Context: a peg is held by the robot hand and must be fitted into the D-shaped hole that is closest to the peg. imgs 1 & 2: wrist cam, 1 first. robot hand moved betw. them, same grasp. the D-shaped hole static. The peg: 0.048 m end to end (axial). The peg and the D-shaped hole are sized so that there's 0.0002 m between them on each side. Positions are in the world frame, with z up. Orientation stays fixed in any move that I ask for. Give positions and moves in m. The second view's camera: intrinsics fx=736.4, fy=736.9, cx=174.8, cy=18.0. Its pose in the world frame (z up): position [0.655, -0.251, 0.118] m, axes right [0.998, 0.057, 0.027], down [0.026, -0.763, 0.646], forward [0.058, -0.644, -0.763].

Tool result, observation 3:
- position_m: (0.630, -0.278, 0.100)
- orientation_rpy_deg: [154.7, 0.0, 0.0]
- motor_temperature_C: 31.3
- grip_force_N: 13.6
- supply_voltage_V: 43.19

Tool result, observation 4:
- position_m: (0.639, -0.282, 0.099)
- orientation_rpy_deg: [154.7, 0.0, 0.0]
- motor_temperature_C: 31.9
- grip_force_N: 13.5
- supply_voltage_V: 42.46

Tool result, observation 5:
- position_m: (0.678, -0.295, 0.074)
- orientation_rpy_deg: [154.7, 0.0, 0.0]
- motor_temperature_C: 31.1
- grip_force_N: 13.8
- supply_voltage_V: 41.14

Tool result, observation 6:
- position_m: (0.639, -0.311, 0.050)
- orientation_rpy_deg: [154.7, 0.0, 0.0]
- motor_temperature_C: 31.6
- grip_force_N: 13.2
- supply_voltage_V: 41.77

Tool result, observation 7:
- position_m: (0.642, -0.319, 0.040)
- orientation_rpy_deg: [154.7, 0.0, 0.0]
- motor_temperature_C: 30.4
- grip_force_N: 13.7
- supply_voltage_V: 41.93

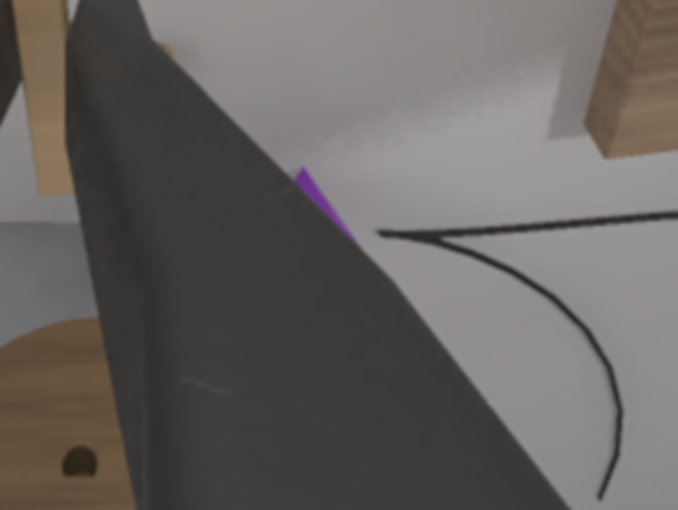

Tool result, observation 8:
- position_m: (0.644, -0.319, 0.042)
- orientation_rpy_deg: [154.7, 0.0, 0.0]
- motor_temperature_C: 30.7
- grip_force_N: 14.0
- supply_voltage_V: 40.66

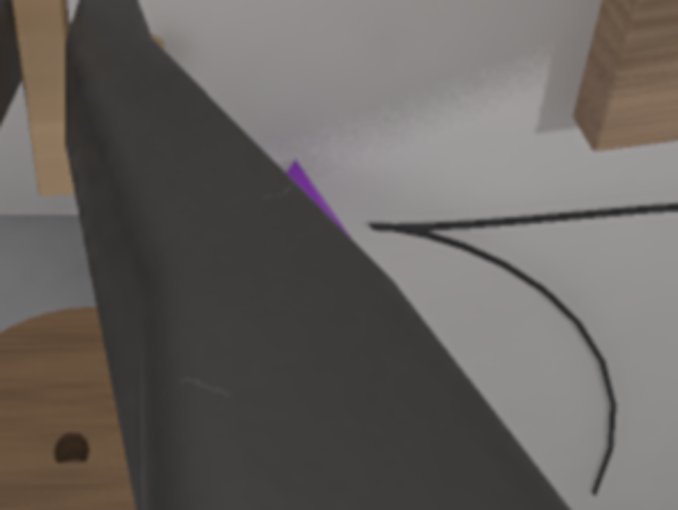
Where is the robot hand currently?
(0.644, -0.319, 0.042)
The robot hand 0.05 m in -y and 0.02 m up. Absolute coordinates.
(0.644, -0.369, 0.062)
